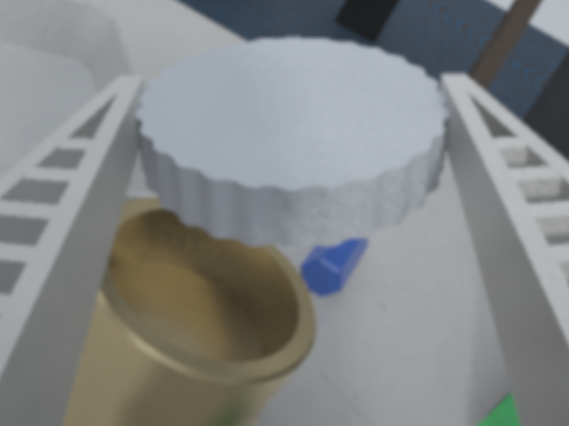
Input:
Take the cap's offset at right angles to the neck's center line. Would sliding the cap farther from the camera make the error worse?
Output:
Yes
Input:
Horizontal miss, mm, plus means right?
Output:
0.9 mm
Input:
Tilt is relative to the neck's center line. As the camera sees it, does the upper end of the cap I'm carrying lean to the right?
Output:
No
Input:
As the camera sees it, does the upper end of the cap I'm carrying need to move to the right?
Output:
Yes
